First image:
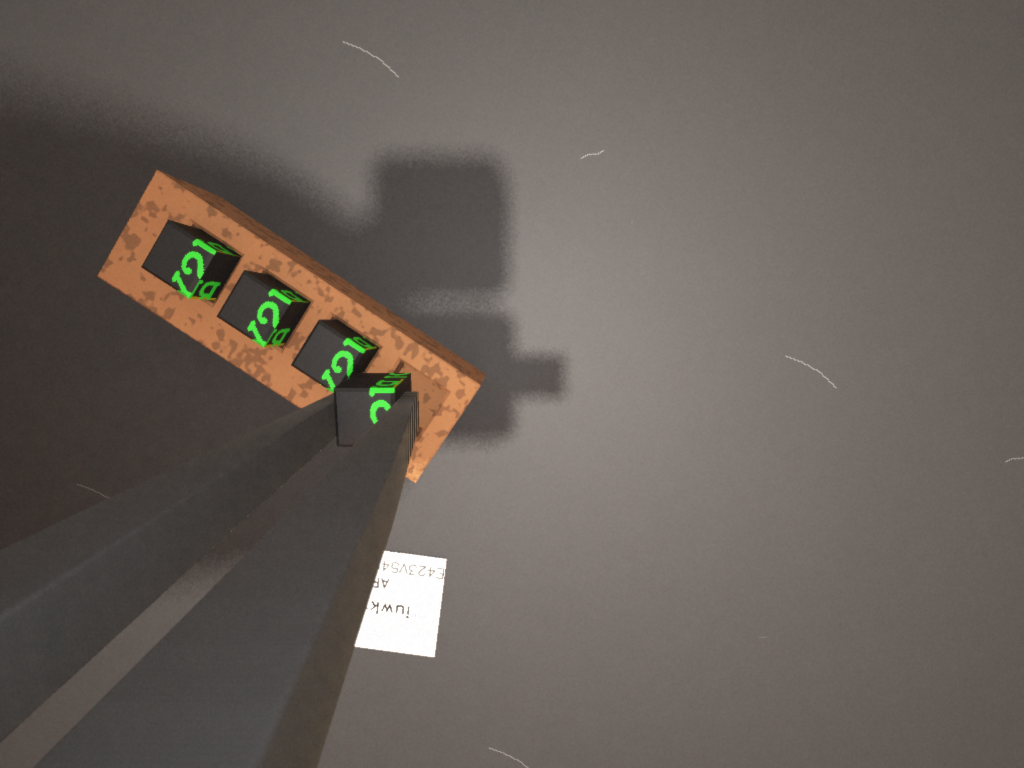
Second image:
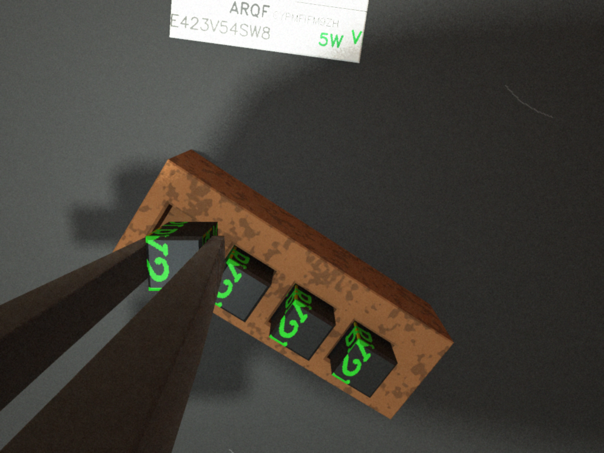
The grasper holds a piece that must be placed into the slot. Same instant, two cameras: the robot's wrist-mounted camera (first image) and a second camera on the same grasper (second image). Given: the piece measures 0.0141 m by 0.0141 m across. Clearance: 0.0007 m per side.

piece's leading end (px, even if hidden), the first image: [386, 397]
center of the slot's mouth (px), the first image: [408, 400]
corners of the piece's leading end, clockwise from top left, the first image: [362, 375], [408, 375], [410, 420], [364, 419]
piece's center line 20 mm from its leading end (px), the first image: [367, 416]
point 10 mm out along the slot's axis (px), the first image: [400, 405]
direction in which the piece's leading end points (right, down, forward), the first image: [0.01, -0.18, 0.98]
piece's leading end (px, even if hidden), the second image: [194, 244]
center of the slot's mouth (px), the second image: [177, 239]
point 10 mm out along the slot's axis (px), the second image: [168, 249]
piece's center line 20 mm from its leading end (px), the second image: [176, 262]
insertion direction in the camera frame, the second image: [0.00, -0.25, 0.97]
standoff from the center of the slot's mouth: 2 mm
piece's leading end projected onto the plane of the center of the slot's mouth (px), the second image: [196, 242]
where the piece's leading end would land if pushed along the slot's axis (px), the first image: [388, 396]

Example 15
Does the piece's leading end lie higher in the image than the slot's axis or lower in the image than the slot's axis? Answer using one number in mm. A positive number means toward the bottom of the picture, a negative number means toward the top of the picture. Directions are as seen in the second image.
+1

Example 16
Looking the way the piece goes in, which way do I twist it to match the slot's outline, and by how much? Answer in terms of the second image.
Clockwise, 34°

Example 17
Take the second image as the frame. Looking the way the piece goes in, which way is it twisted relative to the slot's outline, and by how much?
Counterclockwise, 34°

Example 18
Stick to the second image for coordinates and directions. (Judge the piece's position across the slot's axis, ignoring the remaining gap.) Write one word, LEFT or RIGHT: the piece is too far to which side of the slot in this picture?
RIGHT

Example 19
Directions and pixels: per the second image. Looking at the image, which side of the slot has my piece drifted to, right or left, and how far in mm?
Right, 6 mm

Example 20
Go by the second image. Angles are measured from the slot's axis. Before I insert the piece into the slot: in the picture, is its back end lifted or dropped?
Lifted

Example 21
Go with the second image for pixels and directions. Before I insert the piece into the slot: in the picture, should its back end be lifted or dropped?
Dropped

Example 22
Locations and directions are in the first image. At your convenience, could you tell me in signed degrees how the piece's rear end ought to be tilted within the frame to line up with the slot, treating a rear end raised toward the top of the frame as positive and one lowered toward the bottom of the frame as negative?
+4°
